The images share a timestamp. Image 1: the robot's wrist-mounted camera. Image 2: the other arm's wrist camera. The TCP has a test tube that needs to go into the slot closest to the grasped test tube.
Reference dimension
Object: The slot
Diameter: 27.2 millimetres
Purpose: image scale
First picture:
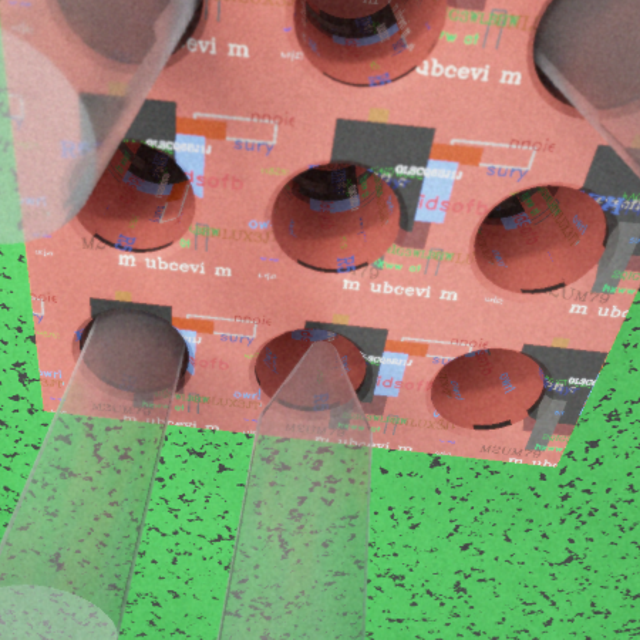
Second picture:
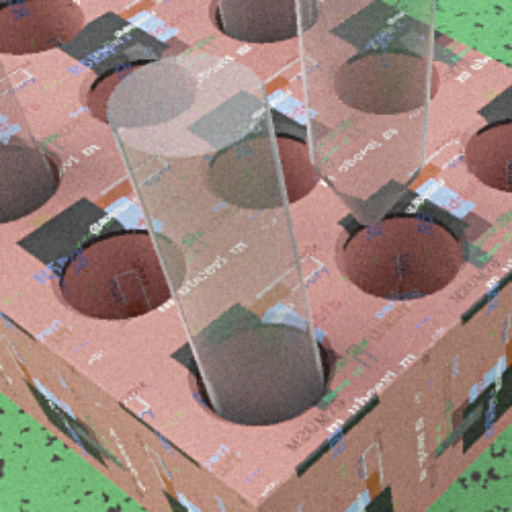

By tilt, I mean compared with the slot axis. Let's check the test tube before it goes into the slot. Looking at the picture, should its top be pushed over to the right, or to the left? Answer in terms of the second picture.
Left
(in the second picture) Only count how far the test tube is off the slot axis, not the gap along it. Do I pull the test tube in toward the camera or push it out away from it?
Pull it in toward the camera, 9.2 mm.
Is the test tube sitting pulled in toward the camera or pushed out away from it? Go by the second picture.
Pushed out away from the camera, 9.2 mm.
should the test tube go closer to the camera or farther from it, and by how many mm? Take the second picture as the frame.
closer to the camera, 9.2 mm
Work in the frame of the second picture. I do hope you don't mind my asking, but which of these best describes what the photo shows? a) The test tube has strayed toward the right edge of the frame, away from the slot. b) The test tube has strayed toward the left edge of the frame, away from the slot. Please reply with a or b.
b
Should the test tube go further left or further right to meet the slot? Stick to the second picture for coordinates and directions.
right
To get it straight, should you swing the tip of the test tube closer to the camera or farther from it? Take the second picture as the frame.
closer
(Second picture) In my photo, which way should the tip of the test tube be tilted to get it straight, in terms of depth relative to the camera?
Toward the camera
